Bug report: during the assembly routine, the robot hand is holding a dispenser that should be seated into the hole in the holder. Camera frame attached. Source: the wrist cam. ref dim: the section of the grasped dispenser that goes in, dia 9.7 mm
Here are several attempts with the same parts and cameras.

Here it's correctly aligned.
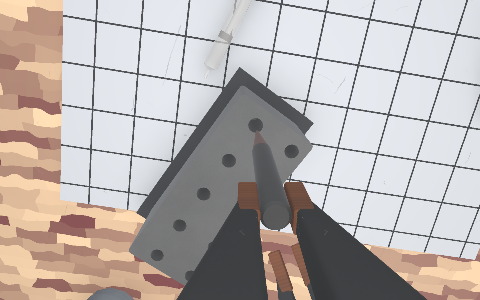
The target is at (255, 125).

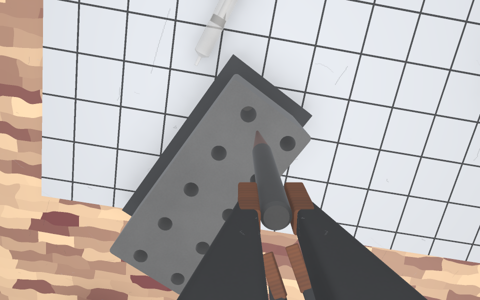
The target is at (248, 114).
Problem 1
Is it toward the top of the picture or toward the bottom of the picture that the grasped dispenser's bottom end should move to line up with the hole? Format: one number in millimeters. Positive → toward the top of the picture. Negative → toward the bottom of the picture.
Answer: 11.5
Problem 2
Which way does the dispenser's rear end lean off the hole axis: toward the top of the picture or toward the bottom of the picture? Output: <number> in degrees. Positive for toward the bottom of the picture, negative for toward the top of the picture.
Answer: 0
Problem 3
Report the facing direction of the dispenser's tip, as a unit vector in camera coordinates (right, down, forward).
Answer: [0.00, -0.27, 0.96]
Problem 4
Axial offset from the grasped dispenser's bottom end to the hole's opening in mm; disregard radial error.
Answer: Unclear from nearly end-on: about 0 to 18 mm. A look from the side would help.

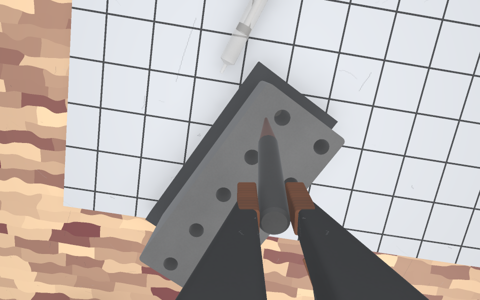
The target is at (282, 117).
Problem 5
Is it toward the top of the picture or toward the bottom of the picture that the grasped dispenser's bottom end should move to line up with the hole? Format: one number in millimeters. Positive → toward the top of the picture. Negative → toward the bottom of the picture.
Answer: 0.6
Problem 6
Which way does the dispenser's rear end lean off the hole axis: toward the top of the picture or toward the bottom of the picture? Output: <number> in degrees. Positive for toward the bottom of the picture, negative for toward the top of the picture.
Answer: 8
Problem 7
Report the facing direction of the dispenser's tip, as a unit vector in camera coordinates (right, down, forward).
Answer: [0.05, -0.36, 0.93]
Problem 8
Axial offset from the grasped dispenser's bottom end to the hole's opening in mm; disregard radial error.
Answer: Unclear from nearly end-on: about 0 to 18 mm. A look from the side would help.

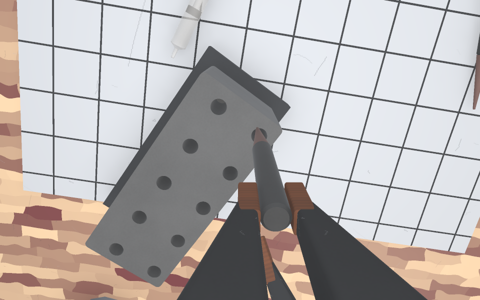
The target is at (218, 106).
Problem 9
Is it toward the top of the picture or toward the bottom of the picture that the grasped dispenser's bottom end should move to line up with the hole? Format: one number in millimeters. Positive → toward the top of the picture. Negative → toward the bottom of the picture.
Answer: 14.1
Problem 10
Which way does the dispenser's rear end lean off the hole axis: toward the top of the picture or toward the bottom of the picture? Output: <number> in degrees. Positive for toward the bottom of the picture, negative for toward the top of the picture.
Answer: 0
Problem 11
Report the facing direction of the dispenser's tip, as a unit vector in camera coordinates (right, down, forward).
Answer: [0.00, -0.30, 0.96]
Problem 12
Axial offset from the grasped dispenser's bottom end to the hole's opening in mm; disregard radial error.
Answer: Unclear from nearly end-on: about 0 to 18 mm. A look from the side would help.

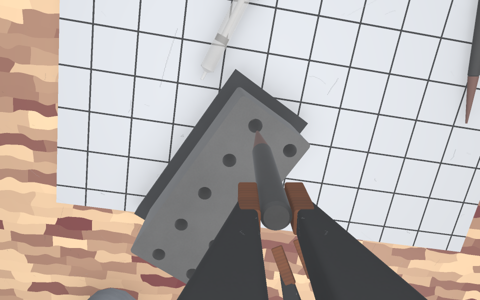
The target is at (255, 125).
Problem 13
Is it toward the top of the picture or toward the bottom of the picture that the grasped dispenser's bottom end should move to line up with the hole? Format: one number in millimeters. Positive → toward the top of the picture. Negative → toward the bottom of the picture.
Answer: -1.7
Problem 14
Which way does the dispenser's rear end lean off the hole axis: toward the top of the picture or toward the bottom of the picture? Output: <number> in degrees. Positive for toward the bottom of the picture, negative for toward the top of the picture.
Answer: 0
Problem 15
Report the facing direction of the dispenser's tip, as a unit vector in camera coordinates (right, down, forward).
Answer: [0.00, -0.27, 0.96]
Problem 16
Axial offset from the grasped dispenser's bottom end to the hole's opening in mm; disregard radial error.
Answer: Unclear from nearly end-on: about 22 to 48 mm. A look from the side would help.

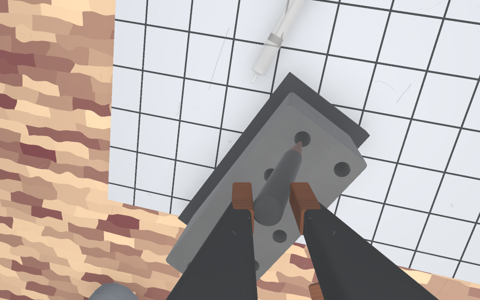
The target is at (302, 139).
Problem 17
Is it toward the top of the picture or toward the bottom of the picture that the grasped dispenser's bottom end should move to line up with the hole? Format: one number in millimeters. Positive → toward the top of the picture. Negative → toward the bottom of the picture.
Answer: 2.2
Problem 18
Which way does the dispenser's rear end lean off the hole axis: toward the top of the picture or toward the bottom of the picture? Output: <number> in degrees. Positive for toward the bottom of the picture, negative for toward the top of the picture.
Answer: -4
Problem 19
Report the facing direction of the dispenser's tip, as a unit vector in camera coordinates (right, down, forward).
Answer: [0.26, -0.20, 0.94]
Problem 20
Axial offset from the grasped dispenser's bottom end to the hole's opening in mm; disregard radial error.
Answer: Unclear from nearly end-on: about 0 to 18 mm. A look from the side would help.

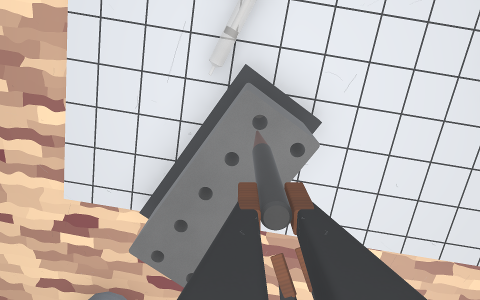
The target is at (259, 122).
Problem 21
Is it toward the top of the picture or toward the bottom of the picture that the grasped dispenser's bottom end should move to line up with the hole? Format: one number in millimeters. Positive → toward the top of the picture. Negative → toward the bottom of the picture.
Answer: 4.4
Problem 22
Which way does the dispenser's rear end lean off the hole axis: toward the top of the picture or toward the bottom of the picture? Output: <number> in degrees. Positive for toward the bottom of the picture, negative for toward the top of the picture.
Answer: 1
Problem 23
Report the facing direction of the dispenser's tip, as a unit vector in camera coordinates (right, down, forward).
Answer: [0.00, -0.27, 0.96]
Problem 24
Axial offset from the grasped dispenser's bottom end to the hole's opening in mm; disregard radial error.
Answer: Unclear from nearly end-on: about 5 to 29 mm. A look from the side would help.

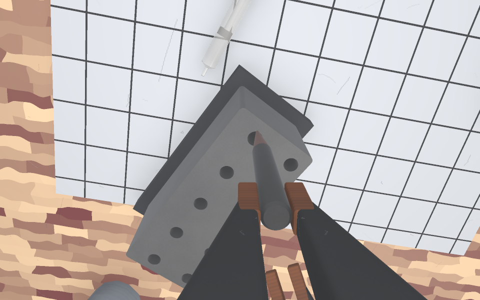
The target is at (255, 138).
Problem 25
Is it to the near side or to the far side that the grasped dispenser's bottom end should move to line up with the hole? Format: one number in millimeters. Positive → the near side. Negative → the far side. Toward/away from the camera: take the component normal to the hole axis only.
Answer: -8.3
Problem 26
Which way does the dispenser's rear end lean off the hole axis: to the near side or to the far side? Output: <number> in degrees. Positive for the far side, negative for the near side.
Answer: -6
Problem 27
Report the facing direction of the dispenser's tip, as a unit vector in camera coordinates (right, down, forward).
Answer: [0.00, -0.27, 0.96]
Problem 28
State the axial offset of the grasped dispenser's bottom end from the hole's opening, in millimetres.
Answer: 10.1 mm
